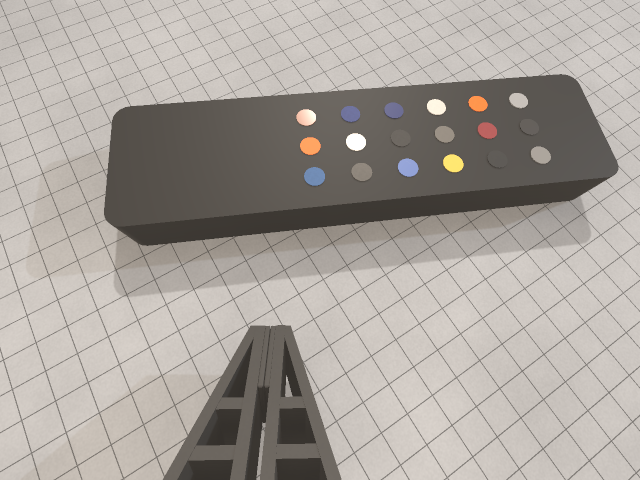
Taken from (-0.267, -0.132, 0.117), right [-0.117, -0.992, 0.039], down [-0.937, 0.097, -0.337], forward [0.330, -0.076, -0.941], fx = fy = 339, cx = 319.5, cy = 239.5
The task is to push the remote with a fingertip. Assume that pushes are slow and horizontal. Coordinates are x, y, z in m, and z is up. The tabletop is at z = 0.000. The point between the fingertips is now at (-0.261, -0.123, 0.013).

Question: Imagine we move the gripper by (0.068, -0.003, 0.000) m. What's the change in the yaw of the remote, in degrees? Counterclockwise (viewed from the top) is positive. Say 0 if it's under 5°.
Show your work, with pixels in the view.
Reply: The push goes from (272, 344) to (266, 147).
In the view, it goes mostly up.
The center of mass is at (363, 156). Projected to the push's height, it's at (364, 151).
The push's line passes left of the center of mass.
Pushing up, left of the center of mass, turns it clockwise.
Answer: -18
